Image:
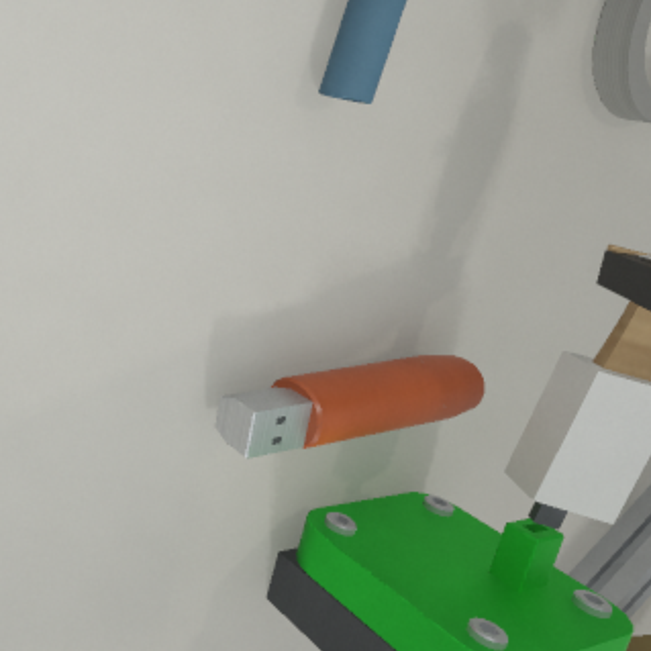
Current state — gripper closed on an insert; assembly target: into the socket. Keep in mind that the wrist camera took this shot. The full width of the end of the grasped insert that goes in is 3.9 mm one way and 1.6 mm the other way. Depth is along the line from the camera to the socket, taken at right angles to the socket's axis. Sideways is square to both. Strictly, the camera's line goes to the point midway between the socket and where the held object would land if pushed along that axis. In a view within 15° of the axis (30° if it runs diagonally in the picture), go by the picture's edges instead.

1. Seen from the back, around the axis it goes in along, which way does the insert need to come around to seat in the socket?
Counterclockwise
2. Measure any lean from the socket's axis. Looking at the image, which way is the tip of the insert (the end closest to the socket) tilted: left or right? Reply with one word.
left
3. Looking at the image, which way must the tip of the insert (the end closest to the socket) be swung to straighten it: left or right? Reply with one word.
right
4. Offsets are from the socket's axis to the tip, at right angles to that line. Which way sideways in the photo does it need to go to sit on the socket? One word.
left
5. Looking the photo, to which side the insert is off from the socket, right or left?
Right
